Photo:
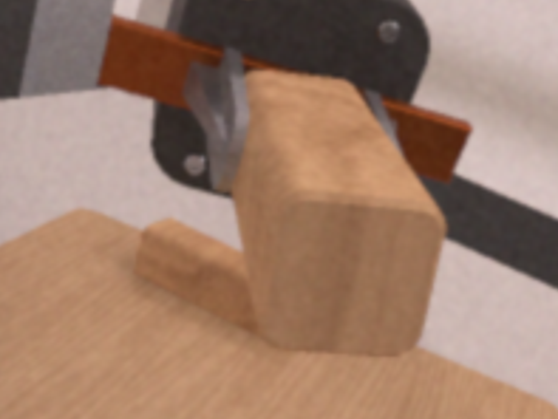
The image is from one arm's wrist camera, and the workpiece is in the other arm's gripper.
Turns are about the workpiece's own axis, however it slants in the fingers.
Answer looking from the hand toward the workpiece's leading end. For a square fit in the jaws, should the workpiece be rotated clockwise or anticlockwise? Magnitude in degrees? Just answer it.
anticlockwise, 10°

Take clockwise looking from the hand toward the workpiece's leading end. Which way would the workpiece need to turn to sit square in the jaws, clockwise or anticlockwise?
anticlockwise

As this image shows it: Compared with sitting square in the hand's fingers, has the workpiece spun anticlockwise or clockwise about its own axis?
anticlockwise
